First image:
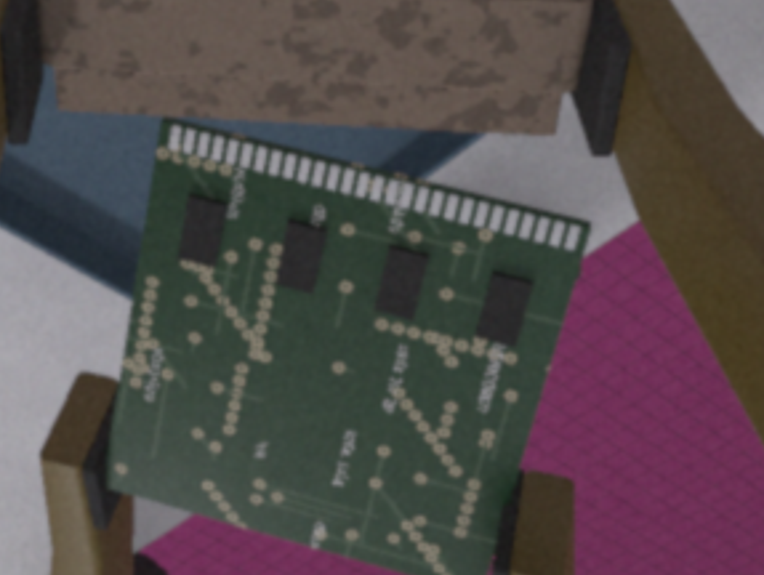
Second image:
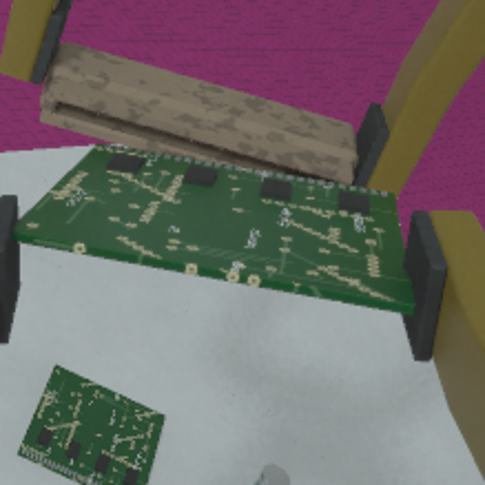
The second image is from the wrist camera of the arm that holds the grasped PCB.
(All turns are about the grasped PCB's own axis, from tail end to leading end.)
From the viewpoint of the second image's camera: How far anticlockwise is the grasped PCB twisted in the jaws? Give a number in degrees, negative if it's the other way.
-5.8
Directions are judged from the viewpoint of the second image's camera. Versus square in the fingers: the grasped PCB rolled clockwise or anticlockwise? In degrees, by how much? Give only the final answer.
Clockwise, 5.8 degrees
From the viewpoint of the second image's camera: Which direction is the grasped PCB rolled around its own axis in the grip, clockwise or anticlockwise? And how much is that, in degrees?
Clockwise, 5.8 degrees
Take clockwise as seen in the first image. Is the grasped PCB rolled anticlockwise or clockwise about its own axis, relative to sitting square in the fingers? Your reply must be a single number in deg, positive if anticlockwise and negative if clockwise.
+5.8
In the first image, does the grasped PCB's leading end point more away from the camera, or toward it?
Toward
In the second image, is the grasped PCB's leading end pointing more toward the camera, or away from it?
Away
